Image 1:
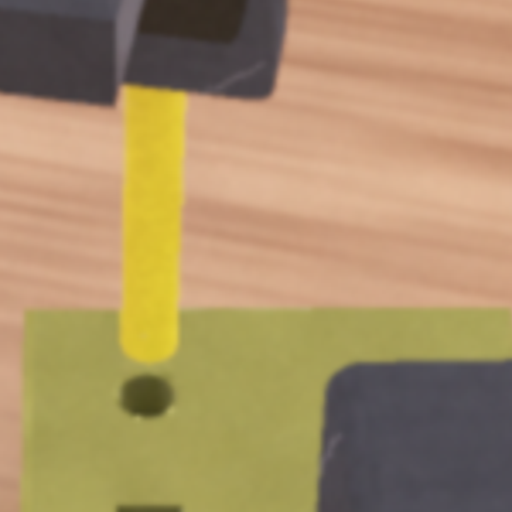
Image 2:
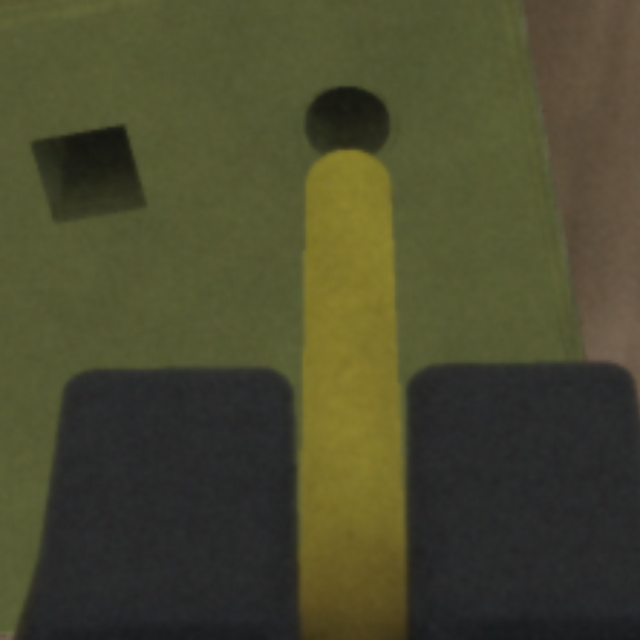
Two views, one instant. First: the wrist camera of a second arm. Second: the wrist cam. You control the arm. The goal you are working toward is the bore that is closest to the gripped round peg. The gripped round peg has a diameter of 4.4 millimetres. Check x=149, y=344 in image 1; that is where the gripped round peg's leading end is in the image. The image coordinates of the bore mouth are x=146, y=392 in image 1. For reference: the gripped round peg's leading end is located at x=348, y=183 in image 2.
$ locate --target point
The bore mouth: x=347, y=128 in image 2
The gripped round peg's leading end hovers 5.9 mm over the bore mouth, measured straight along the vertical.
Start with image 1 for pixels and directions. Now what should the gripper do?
It's lined up and straight, so slide it straight in.
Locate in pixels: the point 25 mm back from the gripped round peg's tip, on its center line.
x=154, y=118
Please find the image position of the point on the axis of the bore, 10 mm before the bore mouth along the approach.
x=149, y=309
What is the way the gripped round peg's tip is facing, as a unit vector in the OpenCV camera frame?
[0.01, 0.67, 0.75]
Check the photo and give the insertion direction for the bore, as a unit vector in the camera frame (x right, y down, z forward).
[0.01, 0.67, 0.74]
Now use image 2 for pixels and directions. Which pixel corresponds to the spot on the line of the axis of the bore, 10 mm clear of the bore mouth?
x=348, y=222
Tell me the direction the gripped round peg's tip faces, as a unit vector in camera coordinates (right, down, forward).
[-0.03, -0.54, 0.84]
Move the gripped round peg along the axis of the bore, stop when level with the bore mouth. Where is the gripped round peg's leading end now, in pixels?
x=347, y=130
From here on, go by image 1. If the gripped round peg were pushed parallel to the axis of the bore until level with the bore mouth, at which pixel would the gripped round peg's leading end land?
x=147, y=392
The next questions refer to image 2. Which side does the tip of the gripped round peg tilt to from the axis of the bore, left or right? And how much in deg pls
0°
